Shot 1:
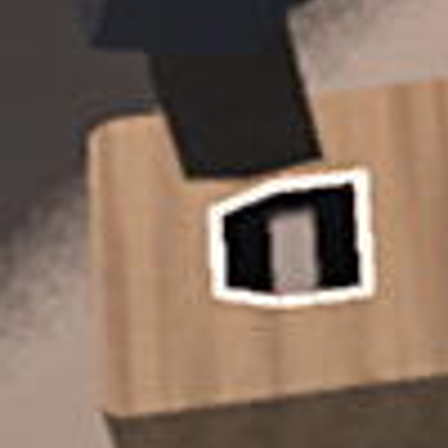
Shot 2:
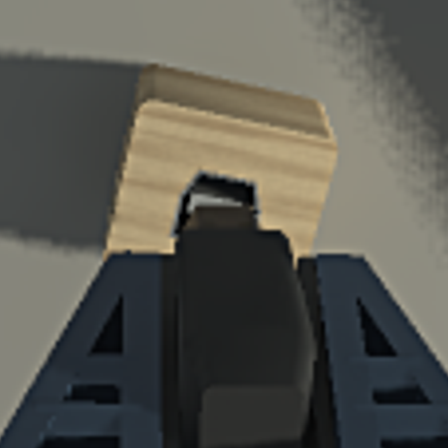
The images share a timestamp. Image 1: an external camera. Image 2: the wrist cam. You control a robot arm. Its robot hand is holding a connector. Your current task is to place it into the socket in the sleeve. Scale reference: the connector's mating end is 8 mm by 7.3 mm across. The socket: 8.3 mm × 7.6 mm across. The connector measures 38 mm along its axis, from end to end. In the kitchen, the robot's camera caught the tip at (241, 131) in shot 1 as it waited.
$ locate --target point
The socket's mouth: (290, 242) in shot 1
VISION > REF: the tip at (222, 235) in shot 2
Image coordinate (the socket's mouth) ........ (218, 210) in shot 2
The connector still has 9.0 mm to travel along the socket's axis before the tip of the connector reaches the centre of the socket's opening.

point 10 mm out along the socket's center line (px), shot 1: (254, 113)
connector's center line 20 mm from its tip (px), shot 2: (235, 326)
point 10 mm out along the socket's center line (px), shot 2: (222, 248)
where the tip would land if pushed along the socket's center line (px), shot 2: (219, 202)
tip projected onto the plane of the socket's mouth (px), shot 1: (273, 247)

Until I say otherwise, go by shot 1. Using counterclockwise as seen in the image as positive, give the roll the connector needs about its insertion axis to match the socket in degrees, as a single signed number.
-11

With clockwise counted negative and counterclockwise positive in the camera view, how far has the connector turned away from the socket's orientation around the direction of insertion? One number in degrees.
+11°

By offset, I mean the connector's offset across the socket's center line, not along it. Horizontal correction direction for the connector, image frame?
right

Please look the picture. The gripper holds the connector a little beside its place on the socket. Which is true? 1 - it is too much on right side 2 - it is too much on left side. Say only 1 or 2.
2
